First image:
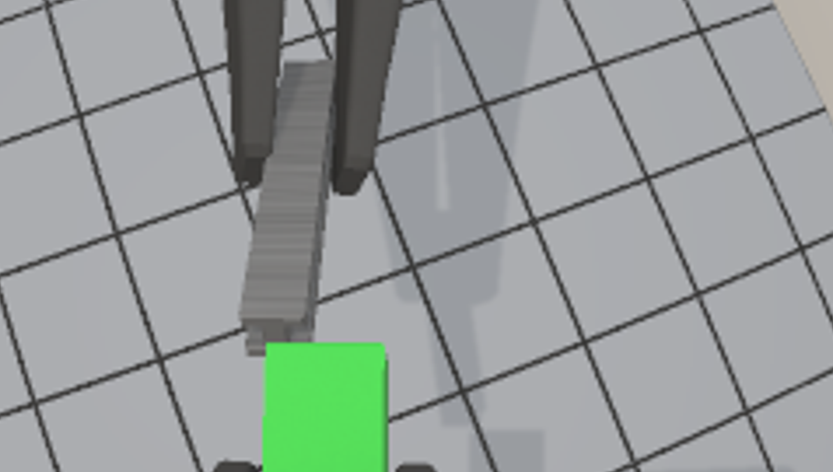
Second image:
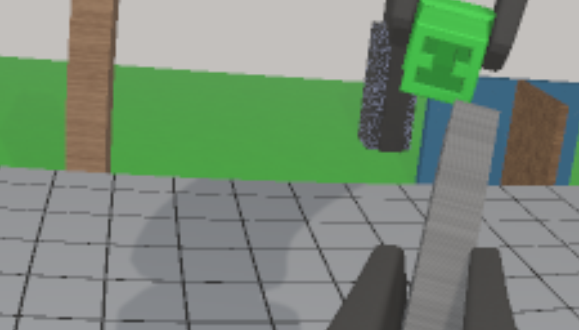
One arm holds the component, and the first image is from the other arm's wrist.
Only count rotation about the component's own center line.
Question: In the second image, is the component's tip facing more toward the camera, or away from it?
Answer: Away

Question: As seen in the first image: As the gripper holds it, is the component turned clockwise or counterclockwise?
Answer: Counterclockwise

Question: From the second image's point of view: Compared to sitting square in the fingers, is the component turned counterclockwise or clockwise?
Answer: Clockwise
